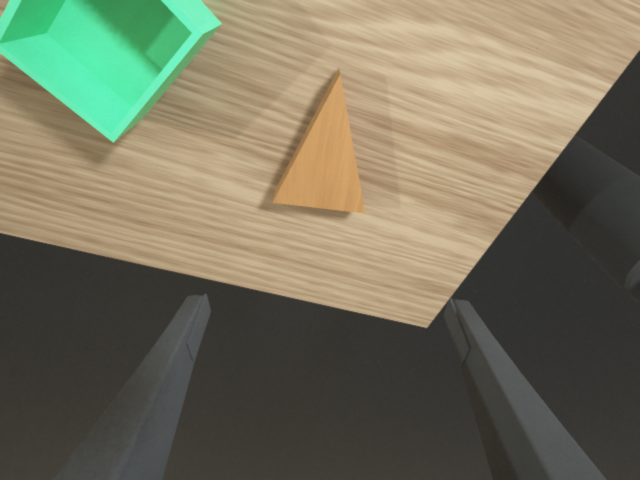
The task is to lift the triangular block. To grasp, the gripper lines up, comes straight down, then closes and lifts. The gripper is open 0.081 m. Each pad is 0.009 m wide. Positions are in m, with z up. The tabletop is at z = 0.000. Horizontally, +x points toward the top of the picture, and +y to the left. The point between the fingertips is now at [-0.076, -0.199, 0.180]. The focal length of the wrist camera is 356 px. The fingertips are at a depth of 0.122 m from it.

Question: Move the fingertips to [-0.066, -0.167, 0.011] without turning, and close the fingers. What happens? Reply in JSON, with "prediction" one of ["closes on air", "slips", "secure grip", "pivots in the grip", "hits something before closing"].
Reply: {"prediction": "hits something before closing"}

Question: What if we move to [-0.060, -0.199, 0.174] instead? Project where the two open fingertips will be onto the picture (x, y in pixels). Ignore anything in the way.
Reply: [204, 254] and [451, 258]

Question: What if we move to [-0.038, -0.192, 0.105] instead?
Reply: [219, 116] and [400, 120]

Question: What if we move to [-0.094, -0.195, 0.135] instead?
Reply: [231, 256] and [402, 259]

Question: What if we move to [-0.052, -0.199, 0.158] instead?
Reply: [212, 207] and [443, 212]

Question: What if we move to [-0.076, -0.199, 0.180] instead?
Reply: [209, 302] and [446, 306]

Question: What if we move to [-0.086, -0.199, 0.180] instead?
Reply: [214, 322] and [440, 326]
